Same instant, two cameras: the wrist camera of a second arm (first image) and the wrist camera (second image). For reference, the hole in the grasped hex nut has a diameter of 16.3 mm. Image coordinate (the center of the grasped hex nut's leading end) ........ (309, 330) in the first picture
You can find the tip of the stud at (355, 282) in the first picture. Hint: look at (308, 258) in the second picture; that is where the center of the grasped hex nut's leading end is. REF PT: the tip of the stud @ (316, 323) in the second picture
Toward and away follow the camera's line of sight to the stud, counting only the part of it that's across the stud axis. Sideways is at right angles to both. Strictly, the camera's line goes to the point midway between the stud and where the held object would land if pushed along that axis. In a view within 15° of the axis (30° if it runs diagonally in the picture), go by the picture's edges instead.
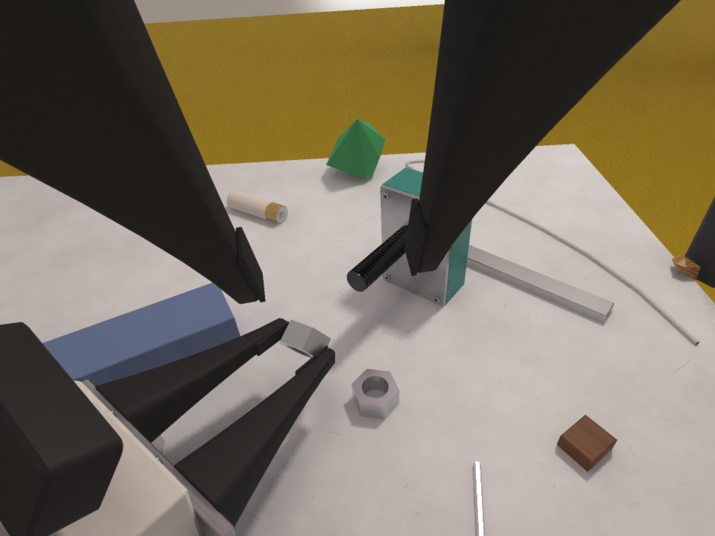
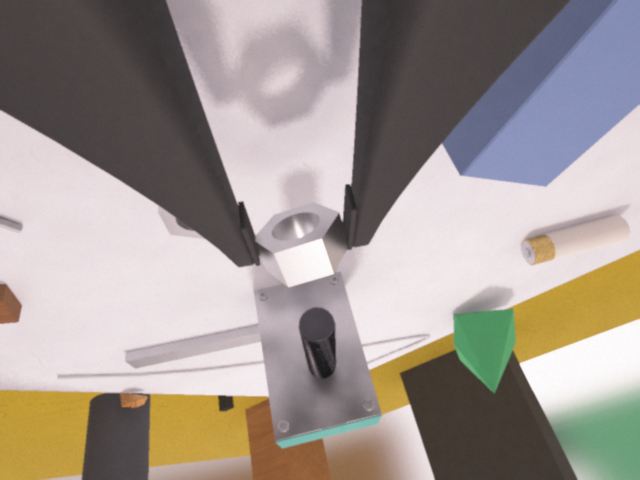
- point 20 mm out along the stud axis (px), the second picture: (314, 304)
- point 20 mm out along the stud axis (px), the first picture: (335, 300)
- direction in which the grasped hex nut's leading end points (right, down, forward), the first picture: [0.40, -0.86, 0.31]
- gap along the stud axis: 0.0438 m
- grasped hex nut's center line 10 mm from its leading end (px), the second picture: (299, 234)
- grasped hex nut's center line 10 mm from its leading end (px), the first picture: (302, 345)

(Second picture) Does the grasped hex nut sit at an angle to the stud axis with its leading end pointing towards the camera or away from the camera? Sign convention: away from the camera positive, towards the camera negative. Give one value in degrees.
-26

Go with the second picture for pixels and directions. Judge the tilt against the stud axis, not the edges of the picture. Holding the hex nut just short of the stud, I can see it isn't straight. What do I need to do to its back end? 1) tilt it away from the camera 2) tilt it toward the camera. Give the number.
2
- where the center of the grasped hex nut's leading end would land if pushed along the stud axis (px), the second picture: (314, 309)

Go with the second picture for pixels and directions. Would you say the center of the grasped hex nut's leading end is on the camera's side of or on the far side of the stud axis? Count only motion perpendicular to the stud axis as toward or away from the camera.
far side
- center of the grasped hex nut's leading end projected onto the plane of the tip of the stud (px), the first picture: (355, 289)

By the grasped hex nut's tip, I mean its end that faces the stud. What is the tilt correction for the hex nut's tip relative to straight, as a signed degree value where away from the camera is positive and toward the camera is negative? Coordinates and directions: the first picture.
+17°

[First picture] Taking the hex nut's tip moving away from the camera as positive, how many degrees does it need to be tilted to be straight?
17°
